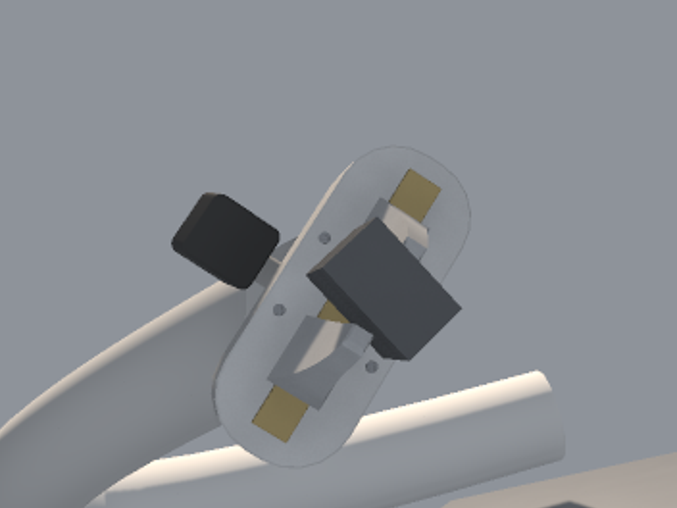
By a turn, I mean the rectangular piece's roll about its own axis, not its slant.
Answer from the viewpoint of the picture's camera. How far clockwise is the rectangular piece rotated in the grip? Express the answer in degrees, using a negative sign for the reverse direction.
15

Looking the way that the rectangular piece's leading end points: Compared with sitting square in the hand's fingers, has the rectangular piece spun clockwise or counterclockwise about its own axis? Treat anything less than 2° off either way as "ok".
counterclockwise

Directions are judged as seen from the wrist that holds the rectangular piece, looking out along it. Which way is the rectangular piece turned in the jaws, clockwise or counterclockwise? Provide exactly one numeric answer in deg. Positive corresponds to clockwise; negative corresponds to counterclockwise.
-15

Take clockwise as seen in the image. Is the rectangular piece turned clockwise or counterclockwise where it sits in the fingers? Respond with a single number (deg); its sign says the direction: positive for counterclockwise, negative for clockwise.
-15
